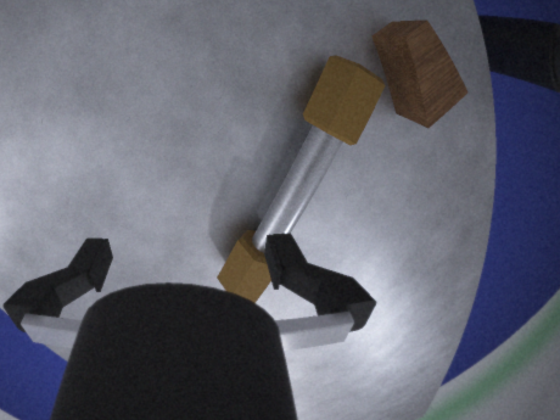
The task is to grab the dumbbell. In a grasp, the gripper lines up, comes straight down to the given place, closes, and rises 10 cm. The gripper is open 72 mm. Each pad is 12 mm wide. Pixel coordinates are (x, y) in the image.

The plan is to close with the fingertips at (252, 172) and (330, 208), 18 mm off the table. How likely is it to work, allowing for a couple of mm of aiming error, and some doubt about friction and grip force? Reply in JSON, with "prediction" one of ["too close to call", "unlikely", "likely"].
{"prediction": "likely"}
